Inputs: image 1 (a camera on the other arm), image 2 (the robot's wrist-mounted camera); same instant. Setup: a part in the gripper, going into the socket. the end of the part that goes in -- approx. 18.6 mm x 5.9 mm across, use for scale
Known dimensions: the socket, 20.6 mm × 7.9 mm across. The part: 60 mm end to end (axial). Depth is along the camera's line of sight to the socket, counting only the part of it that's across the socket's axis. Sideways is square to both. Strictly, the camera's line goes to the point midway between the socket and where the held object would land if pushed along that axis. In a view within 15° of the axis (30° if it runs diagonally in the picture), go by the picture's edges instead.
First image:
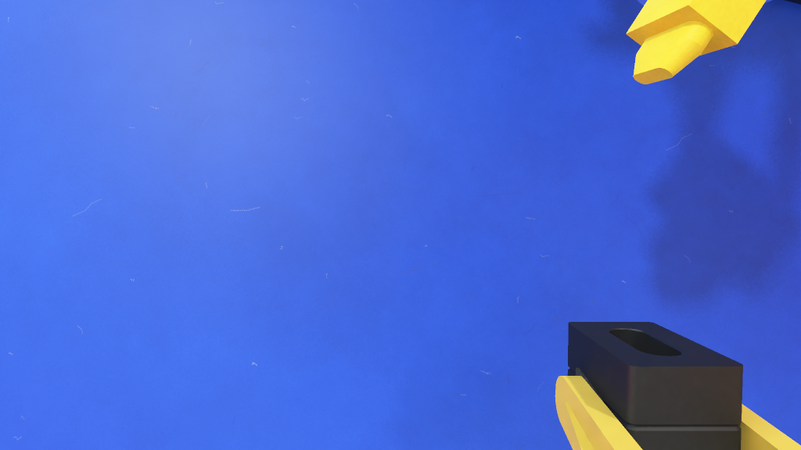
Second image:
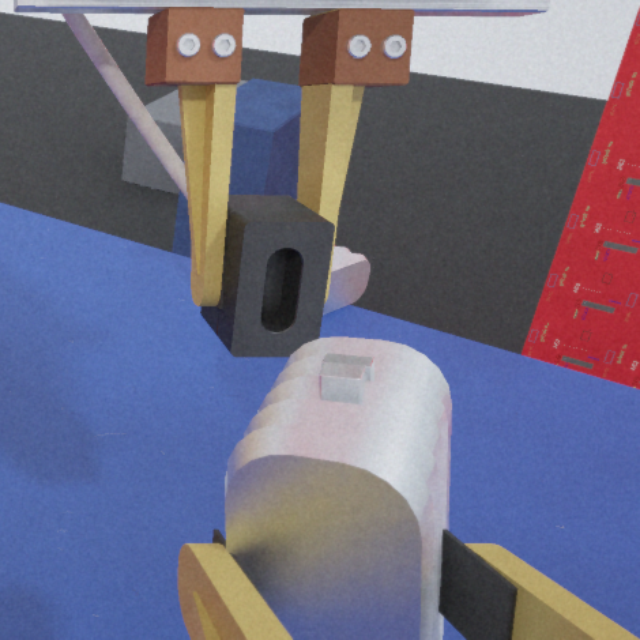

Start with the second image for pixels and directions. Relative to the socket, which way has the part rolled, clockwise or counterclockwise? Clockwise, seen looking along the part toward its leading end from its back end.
Counterclockwise
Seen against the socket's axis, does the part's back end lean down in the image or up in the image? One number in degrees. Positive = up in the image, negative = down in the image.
0
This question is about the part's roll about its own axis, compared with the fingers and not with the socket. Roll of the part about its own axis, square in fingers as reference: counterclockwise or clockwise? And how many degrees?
7° counterclockwise
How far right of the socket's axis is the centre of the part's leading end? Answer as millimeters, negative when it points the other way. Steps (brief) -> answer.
Leading end at [382, 425], socket at [281, 291]
Gap along the axis ≈ 55.2 mm
Pushed straight in, it lands at [267, 307]
Its miss has a component of 12.4 px left
Scale that way ≈ 4.32 px/mm
Offset = 12.4 / 4.32 = 2.9 mm
Answer: -2.9
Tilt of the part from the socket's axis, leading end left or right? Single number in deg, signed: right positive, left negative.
32
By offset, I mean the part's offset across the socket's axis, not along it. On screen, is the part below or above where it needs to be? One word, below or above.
below
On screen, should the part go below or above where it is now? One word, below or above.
above
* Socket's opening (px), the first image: [642, 340]
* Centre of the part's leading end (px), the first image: [652, 76]
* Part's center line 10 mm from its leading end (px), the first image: [678, 35]
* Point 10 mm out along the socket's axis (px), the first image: [643, 292]
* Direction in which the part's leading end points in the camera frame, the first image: [-0.54, 0.84, 0.04]
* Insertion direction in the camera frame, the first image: [0.00, 1.00, 0.04]
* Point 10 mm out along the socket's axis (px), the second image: [298, 307]
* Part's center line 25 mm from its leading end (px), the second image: [361, 494]
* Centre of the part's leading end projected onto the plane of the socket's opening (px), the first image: [646, 335]
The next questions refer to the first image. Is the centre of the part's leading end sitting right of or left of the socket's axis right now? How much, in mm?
0.8 mm right
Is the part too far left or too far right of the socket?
right
